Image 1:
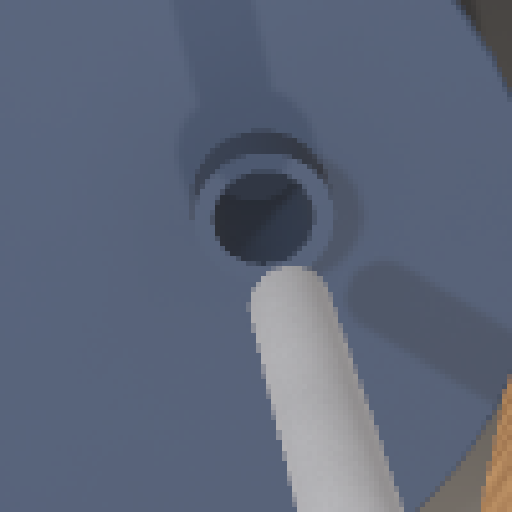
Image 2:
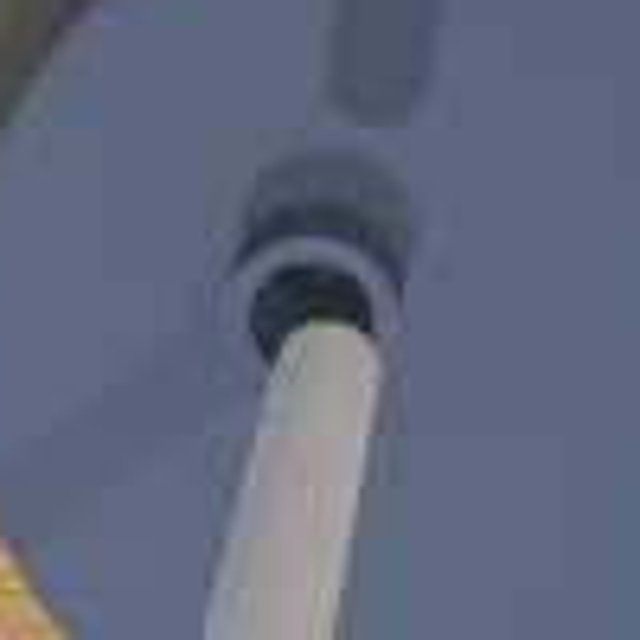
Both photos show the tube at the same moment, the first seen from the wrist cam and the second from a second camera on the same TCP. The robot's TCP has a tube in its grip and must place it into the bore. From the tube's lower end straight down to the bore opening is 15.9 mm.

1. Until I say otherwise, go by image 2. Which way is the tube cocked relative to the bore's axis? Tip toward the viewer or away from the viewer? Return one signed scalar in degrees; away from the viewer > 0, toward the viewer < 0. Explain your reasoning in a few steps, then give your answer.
If it were straight, the tube would be seen about 27° from end-on
It's seen about 25° from end-on
Its back end leans 27 - 25 = 2° toward the viewer, so its tip points away from the viewer
=> 2
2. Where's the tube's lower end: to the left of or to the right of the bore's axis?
right
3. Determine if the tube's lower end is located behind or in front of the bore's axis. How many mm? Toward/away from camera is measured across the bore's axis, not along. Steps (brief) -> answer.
Image 2: tip at (328, 370), bore at (311, 321)
Image 1: tip at (290, 304), bore at (263, 218)
Let g be the gap along the axis, d the offset away from image 2's camera, and s the offset to the right in image 2
s ≈ 2.0 mm
In image 2 it looks 3.6 mm out along the axis: 0.43 g + 0.9 d - 0.01 s = 3.6
In image 1 it looks 9.2 mm out along the axis: 0.35 g - 0.63 d + 0.69 s = 9.2
Solving: g = 15.9 mm, d = -3.6 mm
=> in front, 3.6 mm
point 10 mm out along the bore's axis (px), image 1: (269, 251)
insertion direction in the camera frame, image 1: [-0.10, -0.58, 0.81]
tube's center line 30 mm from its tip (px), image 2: (287, 551)
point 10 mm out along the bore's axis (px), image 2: (303, 373)
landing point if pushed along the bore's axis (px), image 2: (339, 286)
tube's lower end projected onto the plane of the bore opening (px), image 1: (280, 248)
